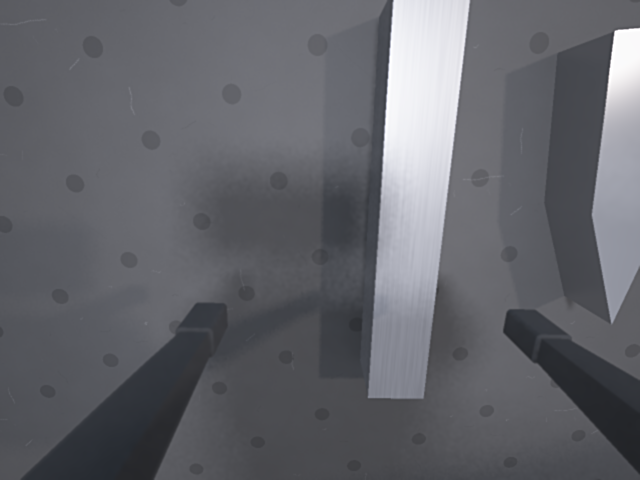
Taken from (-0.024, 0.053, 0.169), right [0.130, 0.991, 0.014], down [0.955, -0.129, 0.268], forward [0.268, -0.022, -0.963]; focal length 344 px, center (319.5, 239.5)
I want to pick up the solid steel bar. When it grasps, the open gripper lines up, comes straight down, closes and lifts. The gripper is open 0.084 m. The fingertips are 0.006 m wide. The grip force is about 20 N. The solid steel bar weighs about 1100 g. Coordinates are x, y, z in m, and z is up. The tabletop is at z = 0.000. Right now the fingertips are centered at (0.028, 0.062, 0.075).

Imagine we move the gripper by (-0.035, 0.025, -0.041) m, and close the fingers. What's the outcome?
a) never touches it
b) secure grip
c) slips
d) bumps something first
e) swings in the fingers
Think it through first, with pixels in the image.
Open fingertips: (299, 176) and (513, 182)
Their height above the table: 0.034 m
Way in: clear.
Between the pads: nothing. They close 0.004 m short of it.
Answer: a

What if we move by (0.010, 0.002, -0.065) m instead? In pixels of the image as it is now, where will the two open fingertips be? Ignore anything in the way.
(267, 269) and (437, 273)

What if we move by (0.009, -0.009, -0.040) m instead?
(234, 292) and (432, 297)

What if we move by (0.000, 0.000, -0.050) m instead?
(255, 261) and (444, 265)

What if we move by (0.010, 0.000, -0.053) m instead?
(260, 280) and (443, 284)

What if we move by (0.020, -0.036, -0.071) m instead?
(200, 293) and (361, 297)

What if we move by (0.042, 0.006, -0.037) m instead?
(280, 359) and (470, 362)

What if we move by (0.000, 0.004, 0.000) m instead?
(241, 313) and (517, 319)
